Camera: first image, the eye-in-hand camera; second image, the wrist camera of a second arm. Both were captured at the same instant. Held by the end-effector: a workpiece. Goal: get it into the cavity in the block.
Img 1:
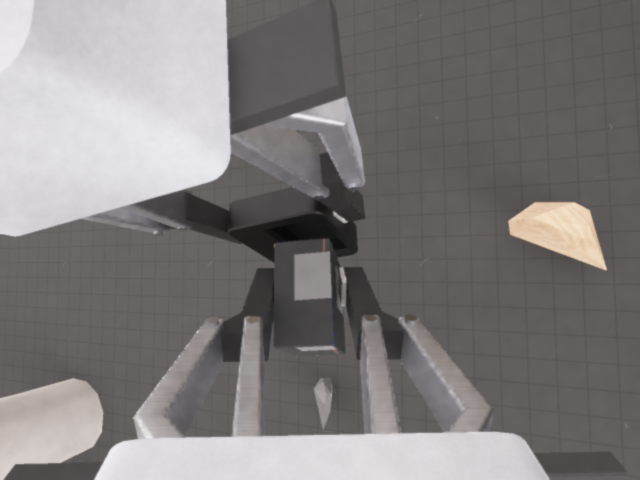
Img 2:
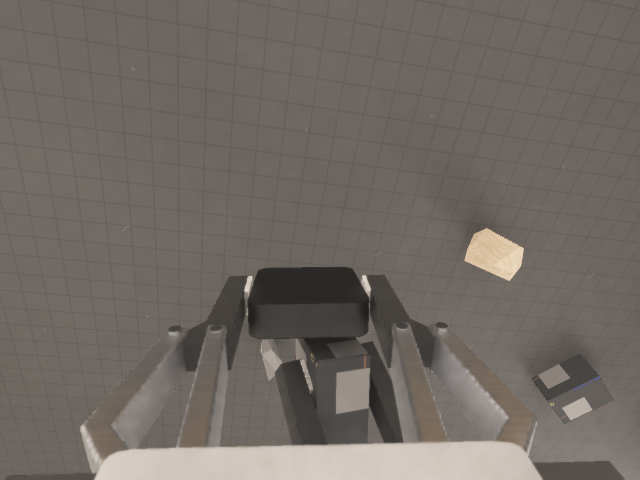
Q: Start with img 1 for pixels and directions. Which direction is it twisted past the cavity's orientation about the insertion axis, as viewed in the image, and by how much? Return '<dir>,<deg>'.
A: clockwise,12.7
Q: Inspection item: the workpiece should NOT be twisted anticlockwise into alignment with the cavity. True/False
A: False
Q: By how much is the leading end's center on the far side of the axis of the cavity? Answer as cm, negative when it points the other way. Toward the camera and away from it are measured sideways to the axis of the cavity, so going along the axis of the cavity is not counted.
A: -0.72
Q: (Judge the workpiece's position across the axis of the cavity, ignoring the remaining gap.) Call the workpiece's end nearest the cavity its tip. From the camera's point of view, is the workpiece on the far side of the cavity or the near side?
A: The near side
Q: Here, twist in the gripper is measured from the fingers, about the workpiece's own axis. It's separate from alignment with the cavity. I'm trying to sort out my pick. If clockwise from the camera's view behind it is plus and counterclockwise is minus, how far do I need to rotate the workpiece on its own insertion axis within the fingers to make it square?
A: 12.0°
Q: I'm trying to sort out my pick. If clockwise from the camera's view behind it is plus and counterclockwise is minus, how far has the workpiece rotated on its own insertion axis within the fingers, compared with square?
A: -12.0°
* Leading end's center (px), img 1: (310, 255)
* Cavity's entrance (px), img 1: (310, 241)
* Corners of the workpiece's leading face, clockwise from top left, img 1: (276, 242), (327, 237), (339, 265), (297, 269)
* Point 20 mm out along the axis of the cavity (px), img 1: (311, 277)
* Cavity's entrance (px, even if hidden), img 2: (322, 312)
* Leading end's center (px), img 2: (329, 336)
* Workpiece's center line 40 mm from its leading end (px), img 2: (328, 407)
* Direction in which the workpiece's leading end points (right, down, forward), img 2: [0.00, -0.98, -0.21]
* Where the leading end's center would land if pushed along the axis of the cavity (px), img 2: (329, 316)
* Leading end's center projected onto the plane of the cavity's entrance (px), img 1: (310, 236)
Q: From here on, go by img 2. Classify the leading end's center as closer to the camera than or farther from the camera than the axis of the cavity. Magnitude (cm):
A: Closer, 0.64 cm
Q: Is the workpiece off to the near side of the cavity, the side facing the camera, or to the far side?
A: near
